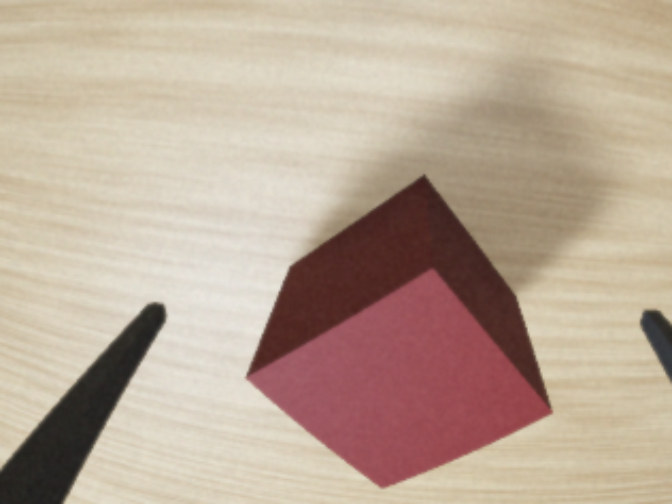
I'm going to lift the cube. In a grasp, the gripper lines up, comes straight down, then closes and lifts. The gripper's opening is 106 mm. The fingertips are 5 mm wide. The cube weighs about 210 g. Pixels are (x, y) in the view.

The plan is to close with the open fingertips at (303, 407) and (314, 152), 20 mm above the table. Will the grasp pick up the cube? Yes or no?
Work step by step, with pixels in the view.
Way in: clear.
The fingers overlap it by 42 mm from their tips.
They meet a corner or a slope.
That's too steep for friction to hold.
Answer: No
